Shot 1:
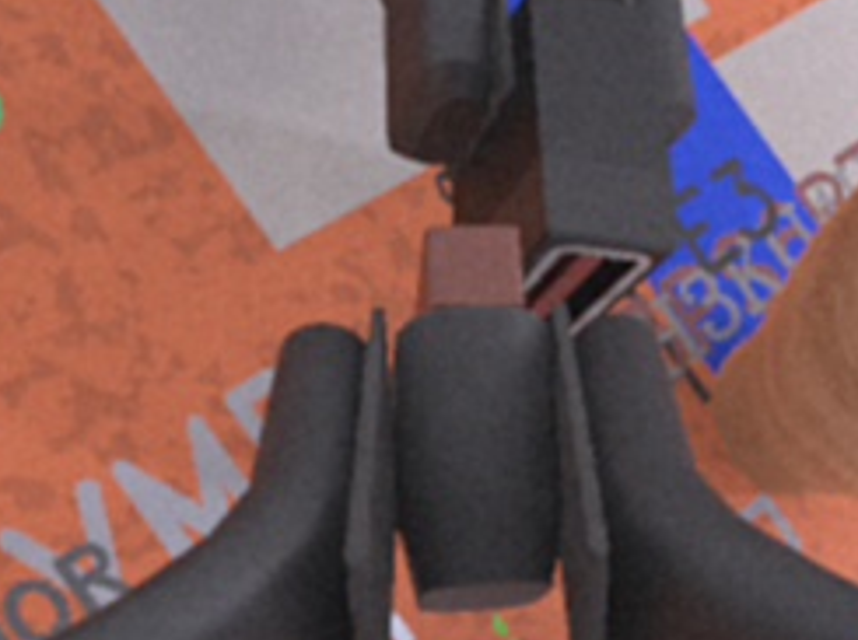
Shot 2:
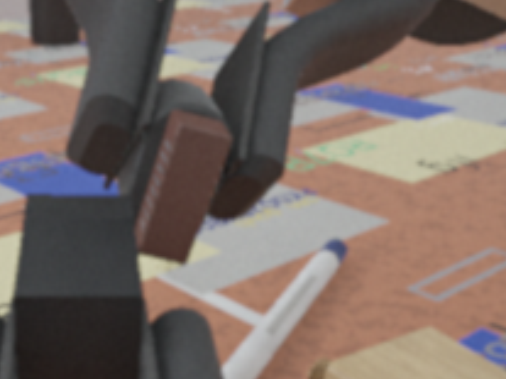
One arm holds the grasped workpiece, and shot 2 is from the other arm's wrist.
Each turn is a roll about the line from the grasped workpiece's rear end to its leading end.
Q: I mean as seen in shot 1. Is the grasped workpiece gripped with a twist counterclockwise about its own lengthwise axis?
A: no
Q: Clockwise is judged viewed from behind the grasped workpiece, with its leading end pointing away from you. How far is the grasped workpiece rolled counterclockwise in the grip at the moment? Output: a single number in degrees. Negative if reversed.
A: -5.9
